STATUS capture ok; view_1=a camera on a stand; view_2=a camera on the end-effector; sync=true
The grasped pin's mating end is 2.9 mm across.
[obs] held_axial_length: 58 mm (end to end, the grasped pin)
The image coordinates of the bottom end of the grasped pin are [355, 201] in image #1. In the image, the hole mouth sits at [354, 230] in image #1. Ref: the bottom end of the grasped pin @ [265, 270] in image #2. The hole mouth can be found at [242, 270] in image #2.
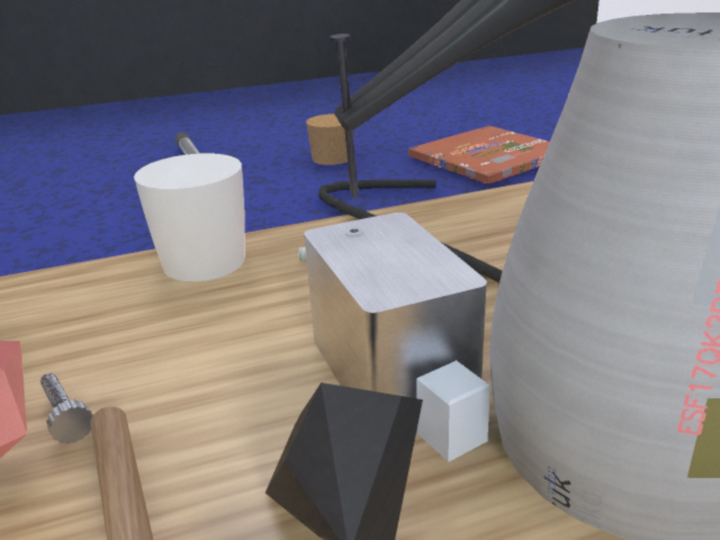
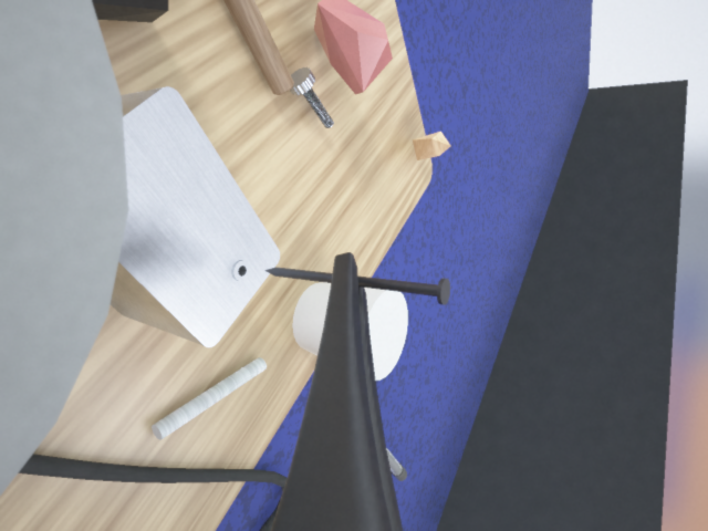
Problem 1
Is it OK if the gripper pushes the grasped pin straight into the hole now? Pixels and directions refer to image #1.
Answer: No. Swing the grasped pin's tail end 2° away from the camera, pivoting on its tip. Shift the grasped pin 1.0 mm left and 2.7 mm away from the camera. Then guide it straight in.
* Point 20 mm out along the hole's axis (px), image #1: [351, 180]
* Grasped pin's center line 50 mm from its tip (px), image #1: [342, 62]
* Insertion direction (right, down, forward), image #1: [0.05, 0.88, 0.46]
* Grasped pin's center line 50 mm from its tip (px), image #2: [413, 287]
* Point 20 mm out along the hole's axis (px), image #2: [287, 279]
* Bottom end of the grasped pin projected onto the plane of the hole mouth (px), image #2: [237, 265]
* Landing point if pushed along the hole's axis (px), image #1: [357, 233]
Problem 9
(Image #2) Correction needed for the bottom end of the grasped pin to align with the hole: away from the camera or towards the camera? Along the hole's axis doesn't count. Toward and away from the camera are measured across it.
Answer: Away
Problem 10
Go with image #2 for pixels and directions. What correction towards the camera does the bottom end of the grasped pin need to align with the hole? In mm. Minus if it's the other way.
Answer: -2.4
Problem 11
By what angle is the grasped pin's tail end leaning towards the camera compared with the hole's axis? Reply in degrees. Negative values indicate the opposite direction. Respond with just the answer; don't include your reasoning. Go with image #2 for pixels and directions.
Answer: 0
